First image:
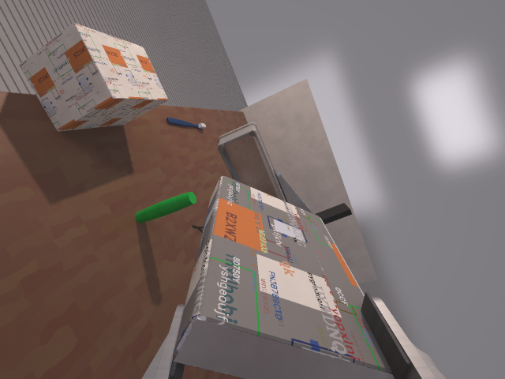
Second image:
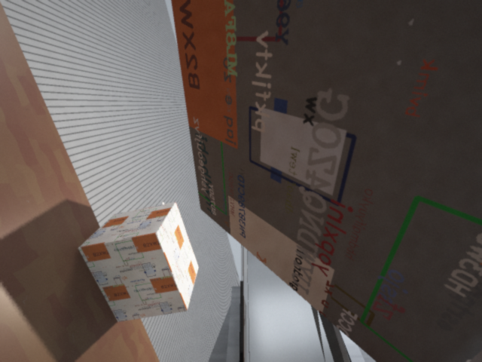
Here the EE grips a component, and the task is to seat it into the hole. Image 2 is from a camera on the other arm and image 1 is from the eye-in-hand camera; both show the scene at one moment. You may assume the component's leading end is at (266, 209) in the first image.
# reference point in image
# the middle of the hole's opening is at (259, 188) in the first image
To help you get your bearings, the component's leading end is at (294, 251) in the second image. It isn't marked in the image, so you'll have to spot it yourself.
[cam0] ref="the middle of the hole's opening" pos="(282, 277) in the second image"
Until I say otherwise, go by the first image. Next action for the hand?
Twist the component 41 degrees clockwise, as seen from its rear end. Move the component 2.8 mm left and 6.7 mm to the near side. Then guide it straight in.

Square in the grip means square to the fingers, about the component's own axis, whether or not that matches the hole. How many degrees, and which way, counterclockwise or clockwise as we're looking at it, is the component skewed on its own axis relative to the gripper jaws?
26 degrees clockwise

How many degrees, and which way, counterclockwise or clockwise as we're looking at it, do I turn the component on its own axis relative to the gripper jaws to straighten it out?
26 degrees counterclockwise

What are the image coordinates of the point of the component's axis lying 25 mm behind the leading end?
(270, 227)

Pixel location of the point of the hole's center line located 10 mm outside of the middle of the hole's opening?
(260, 194)

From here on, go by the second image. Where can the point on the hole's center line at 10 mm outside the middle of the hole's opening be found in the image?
(284, 261)

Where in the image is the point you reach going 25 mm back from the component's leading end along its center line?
(303, 188)

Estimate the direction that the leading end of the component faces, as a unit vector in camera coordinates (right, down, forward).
[0.02, 0.85, 0.53]

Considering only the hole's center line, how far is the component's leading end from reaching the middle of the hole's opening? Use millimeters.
23.5 mm

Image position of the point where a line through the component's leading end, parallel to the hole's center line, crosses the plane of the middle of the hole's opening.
(288, 294)

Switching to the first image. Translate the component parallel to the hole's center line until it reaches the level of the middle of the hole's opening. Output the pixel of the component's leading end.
(263, 195)
